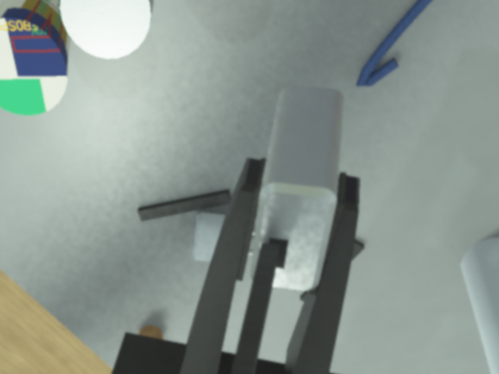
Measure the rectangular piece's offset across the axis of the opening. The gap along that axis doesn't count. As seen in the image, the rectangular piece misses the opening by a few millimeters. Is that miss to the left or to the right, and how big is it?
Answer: To the left, 2 mm
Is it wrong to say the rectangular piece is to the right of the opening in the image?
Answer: Yes
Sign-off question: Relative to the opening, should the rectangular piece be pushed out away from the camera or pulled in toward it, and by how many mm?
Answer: In toward the camera, 1 mm
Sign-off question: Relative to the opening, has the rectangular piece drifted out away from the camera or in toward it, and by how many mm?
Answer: Out away from the camera, 1 mm
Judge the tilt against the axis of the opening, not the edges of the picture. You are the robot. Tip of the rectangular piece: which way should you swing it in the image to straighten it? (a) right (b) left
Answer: b
